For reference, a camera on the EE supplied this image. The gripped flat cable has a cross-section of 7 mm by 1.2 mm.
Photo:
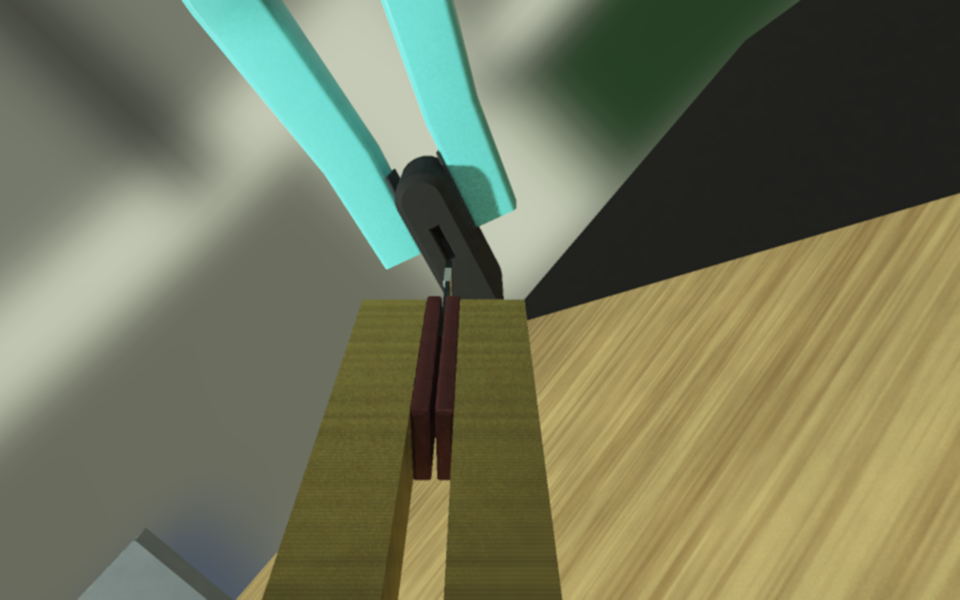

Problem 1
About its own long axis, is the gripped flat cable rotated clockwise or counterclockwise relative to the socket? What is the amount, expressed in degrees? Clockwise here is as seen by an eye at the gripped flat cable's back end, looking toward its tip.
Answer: clockwise, 26 deg
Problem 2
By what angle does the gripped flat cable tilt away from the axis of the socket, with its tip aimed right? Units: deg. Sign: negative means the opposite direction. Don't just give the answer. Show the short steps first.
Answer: Tip at (449, 276)
10 mm back along its center line: (447, 298)
If it were straight, that would be at (447, 298)
The difference has a component of 0.0 px right
At about 5.49 px/mm, that's 0.0 / 5.49 = 0.0 mm
Its back end leans asin(0.0 / 10) = 0° that way
=> 0
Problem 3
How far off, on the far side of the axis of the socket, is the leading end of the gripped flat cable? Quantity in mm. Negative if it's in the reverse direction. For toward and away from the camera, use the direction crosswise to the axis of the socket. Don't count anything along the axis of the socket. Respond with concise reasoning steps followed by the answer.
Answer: Tip at (449, 276), socket at (443, 243)
Gap along the axis ≈ 12.4 mm
Pushed straight in, it lands at (451, 252)
Its miss has a component of 8.1 px away from the camera
Scale that way ≈ 4.46 px/mm
Offset = 8.1 / 4.46 = 1.8 mm
=> +1.8
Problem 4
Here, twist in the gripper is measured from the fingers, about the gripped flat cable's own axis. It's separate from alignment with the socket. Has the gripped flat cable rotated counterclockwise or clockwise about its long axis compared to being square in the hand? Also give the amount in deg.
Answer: 0 deg
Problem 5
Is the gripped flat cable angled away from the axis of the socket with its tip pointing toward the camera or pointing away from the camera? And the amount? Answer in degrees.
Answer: 0 deg
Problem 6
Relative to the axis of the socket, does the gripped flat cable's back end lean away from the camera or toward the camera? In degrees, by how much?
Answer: 0 deg
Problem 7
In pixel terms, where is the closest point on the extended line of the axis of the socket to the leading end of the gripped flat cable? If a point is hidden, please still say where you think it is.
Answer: (440, 266)
